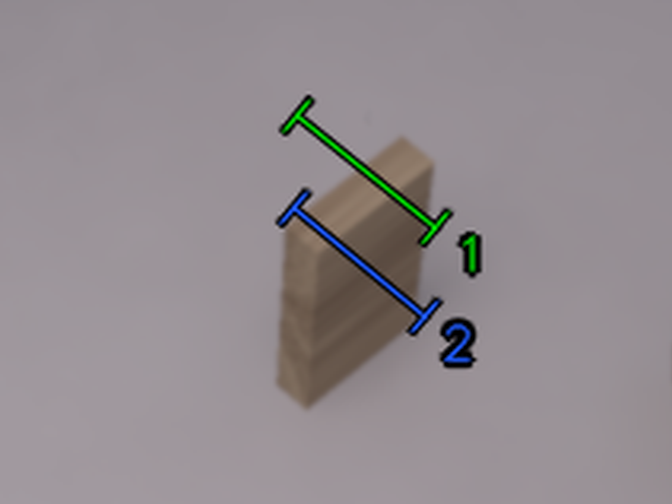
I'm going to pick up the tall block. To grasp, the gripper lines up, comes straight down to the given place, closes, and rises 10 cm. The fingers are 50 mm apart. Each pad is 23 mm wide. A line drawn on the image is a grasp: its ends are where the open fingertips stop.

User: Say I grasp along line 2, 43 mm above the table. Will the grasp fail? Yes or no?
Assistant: No
